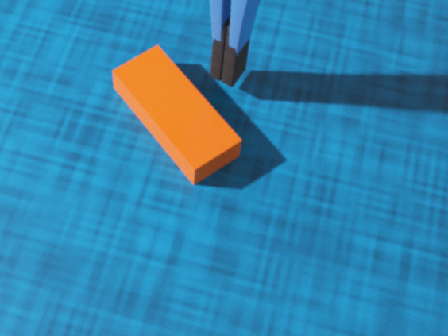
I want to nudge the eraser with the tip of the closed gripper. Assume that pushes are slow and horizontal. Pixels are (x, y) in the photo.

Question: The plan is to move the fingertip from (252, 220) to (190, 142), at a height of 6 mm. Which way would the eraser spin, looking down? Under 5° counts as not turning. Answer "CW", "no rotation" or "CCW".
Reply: no rotation
